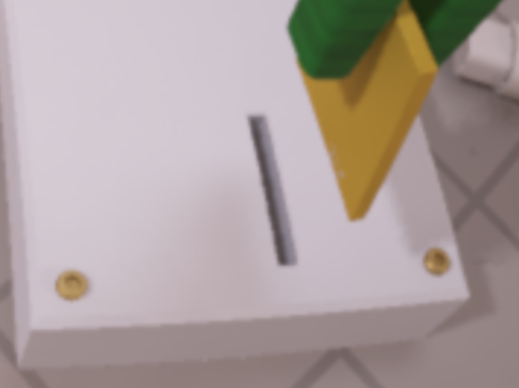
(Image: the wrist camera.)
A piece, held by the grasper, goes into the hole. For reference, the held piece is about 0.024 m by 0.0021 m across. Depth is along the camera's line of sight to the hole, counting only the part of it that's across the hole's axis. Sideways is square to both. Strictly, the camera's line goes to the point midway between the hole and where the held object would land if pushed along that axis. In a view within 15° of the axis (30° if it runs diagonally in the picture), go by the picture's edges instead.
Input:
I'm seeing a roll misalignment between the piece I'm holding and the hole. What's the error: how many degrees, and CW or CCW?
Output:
4° CCW

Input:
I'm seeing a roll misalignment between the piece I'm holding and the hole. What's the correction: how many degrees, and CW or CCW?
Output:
4° CW

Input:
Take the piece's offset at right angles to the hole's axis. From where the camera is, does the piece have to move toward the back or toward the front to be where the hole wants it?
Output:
back

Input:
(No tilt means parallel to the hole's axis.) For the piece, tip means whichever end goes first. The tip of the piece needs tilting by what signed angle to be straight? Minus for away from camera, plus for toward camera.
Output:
+6°

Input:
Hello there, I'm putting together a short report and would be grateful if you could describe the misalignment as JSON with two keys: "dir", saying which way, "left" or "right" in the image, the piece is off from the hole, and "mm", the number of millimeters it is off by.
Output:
{"dir": "right", "mm": 3.0}

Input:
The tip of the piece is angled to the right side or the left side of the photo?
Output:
It is angled to the right side.

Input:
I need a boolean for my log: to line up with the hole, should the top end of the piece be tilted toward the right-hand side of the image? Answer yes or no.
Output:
yes

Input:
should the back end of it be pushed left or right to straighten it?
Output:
right
